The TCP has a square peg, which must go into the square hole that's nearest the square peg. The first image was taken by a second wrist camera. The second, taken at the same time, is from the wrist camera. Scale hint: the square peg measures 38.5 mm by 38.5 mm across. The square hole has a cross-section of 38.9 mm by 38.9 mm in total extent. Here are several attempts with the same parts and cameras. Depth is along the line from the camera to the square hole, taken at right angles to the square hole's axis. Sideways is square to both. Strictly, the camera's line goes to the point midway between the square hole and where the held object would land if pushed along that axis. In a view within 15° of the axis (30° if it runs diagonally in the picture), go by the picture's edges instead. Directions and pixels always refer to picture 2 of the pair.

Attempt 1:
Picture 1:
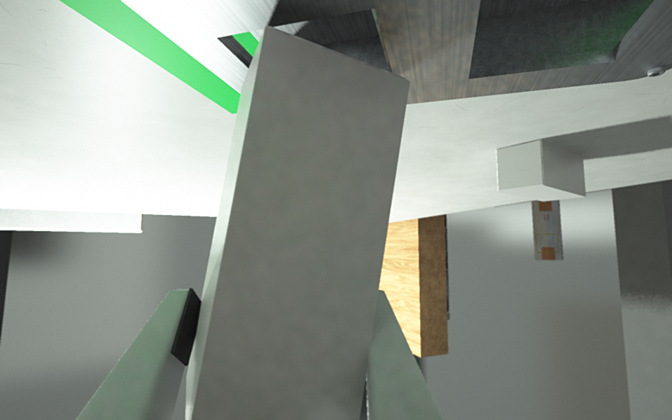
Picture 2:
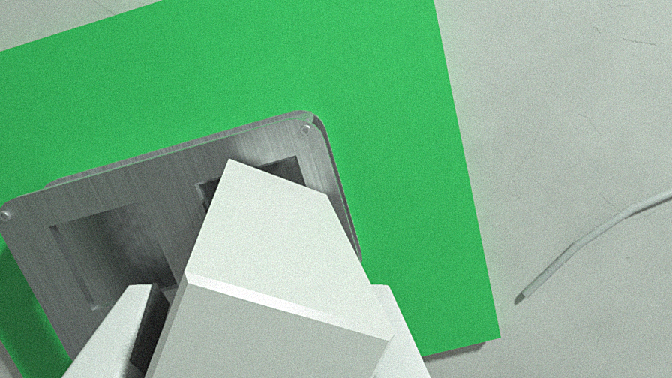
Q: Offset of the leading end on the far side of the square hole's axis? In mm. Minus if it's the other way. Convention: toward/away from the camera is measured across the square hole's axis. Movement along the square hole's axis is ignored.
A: 0.0
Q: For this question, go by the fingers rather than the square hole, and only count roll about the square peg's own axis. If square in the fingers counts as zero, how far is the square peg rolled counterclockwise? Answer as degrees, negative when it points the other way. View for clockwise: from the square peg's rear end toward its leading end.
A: -23
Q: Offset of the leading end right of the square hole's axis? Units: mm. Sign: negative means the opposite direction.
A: 0.1
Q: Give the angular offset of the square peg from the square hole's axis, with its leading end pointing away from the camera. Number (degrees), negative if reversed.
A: 5

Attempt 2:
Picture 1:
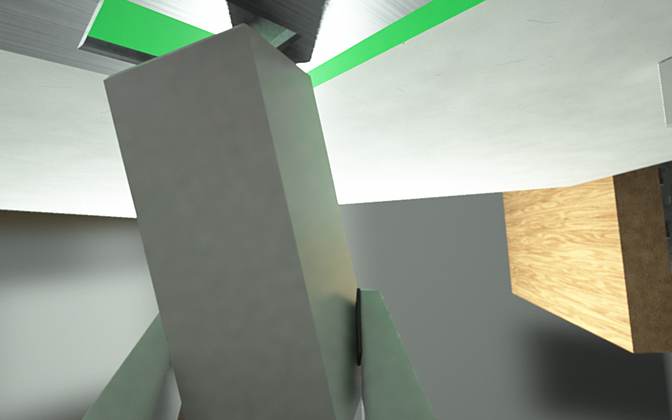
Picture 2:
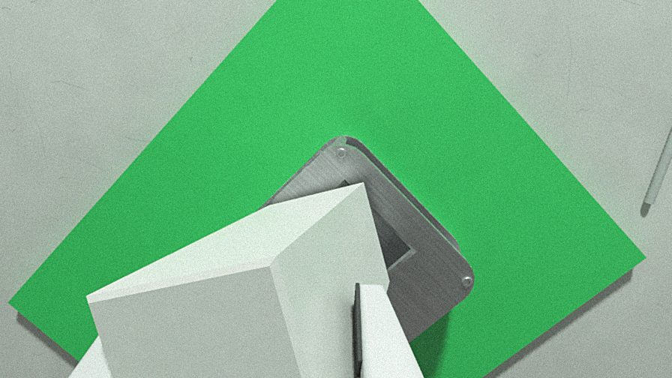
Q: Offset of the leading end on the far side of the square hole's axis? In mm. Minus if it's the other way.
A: -4.6
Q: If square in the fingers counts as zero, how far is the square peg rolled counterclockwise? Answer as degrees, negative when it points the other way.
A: 15
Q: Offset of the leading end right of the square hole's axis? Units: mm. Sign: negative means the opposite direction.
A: -6.3
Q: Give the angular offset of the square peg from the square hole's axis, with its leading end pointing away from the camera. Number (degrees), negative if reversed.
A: 5

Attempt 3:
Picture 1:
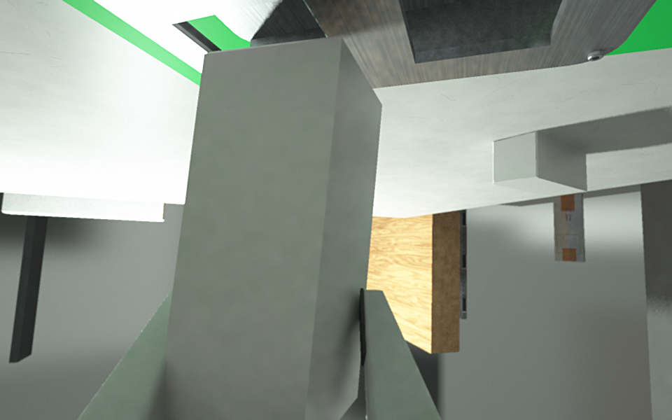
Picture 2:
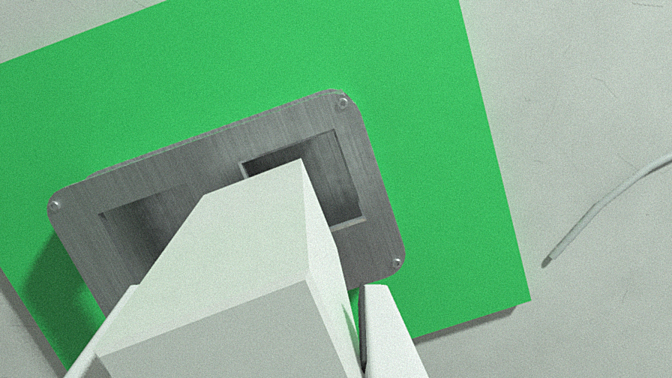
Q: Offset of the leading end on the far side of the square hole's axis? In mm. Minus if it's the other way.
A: 10.3
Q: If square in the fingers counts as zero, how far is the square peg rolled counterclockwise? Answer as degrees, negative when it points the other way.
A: 20
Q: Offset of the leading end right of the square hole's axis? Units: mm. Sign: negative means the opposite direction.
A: -9.6
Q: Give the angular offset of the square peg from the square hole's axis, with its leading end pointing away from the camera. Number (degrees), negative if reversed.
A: 2
